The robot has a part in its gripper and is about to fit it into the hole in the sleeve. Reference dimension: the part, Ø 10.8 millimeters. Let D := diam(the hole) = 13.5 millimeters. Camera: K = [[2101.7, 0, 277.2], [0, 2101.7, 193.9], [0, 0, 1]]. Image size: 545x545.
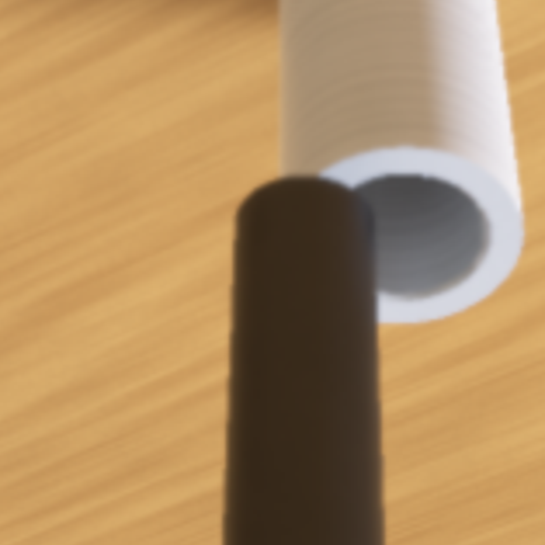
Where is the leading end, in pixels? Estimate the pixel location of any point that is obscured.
[304, 216]
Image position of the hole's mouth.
[401, 239]
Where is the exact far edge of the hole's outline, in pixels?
[403, 298]
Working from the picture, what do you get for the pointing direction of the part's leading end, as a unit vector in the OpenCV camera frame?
[0.01, -0.68, 0.73]
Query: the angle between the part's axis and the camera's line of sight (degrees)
44°
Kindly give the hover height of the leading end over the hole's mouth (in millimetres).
4 mm
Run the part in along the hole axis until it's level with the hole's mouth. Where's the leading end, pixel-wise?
[303, 184]
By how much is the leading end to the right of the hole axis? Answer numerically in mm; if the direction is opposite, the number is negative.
-8
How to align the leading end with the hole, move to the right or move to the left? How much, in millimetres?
Right, 8 mm
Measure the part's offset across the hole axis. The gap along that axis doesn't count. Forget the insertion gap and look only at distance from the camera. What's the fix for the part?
Move it away from the camera.
